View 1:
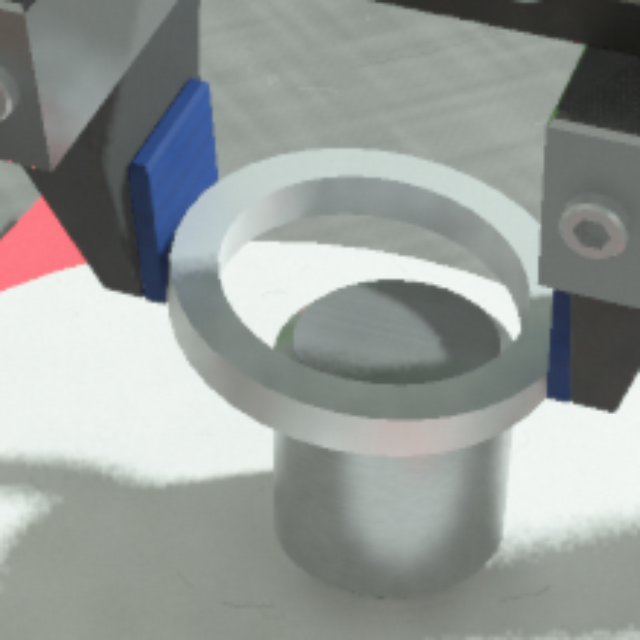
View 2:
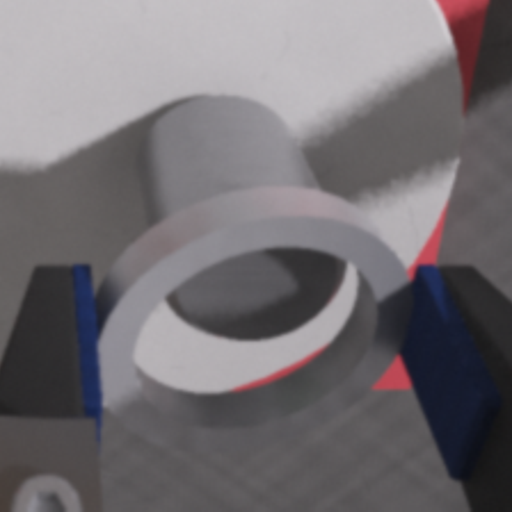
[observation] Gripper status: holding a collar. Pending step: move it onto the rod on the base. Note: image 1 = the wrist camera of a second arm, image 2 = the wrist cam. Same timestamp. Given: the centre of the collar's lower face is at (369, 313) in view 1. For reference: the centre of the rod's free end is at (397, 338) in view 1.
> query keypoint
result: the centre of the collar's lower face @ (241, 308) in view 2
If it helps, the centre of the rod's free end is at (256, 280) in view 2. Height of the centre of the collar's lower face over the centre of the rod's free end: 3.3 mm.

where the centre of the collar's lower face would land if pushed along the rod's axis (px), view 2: (235, 288)
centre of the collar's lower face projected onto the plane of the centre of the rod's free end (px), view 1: (368, 340)
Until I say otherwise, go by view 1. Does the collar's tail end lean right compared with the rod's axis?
yes
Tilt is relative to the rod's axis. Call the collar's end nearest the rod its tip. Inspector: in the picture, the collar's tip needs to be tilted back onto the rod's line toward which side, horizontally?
Right
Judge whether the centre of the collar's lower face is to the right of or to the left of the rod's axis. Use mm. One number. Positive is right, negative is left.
-2.8
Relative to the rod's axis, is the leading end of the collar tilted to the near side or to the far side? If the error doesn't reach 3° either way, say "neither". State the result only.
far side
